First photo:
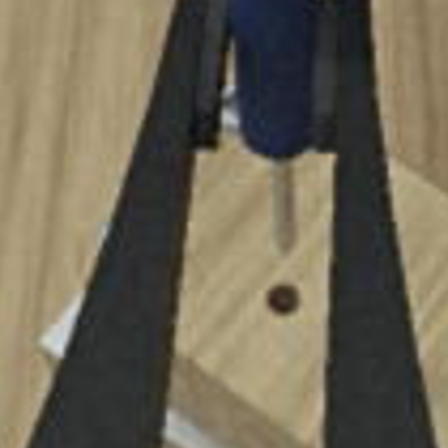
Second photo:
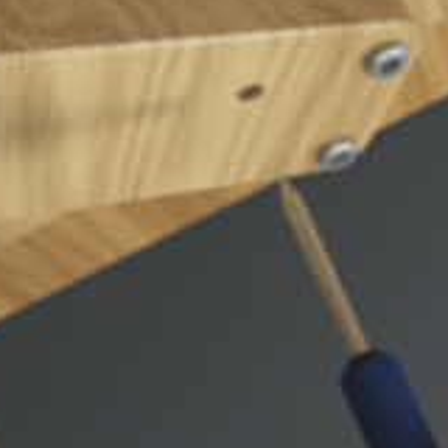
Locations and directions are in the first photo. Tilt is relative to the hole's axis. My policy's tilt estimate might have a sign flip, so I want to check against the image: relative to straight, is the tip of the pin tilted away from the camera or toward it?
The tip is tilted toward the camera.
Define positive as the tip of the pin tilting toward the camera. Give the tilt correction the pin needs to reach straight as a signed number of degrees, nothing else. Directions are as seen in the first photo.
-3
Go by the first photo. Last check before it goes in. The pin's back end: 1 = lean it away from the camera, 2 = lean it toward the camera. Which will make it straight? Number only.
2
